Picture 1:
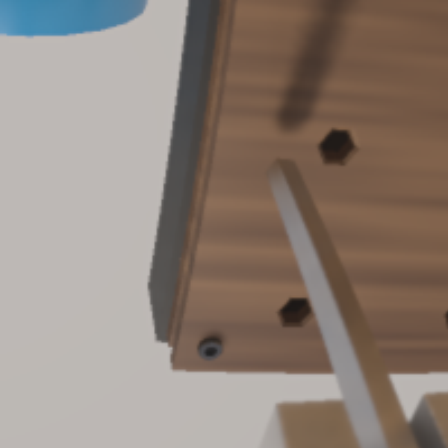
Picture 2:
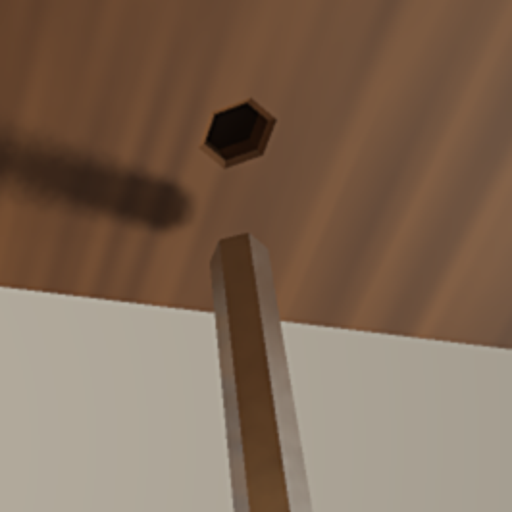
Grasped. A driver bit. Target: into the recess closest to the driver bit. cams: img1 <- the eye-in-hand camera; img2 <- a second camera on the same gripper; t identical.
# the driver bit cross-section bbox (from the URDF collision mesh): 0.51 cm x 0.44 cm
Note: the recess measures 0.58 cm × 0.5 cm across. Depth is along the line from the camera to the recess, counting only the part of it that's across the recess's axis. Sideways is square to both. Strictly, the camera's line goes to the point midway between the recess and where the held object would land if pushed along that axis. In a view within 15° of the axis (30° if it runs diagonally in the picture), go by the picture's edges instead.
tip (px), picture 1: (282, 173)
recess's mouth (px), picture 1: (338, 146)
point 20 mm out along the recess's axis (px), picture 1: (381, 218)
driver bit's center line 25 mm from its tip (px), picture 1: (313, 247)
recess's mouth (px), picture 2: (237, 134)
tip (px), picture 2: (238, 253)
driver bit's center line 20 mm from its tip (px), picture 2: (255, 380)
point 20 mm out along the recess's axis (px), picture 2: (301, 224)
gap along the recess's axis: 5.1 mm
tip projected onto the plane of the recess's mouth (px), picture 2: (224, 230)
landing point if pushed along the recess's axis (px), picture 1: (274, 156)
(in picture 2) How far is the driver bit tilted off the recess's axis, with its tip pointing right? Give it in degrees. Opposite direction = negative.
+9
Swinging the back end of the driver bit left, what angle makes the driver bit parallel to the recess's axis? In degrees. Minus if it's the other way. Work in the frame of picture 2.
-9
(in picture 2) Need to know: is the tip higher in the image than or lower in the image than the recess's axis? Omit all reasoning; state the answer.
lower
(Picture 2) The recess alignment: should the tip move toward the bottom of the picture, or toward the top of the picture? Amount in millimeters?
up, 9.9 mm
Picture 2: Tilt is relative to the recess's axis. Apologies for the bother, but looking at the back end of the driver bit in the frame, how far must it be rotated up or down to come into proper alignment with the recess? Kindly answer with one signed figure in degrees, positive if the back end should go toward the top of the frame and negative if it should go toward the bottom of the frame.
+6°
